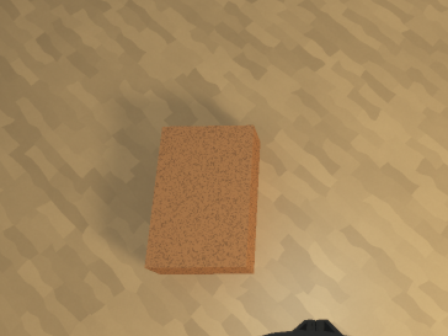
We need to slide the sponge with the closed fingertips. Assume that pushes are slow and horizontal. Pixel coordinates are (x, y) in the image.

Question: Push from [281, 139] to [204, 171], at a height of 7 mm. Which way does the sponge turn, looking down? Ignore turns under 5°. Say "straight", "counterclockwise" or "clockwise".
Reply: counterclockwise
